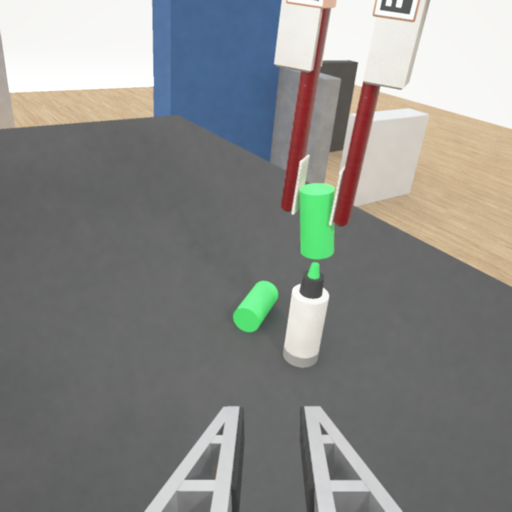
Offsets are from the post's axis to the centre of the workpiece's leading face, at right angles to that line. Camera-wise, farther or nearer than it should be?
Farther
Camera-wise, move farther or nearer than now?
Nearer
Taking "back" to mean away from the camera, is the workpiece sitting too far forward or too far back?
too far back
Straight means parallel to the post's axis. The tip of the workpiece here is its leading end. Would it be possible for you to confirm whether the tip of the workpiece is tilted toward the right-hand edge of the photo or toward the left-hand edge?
It is tilted toward the right-hand edge.
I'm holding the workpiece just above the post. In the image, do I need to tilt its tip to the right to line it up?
No
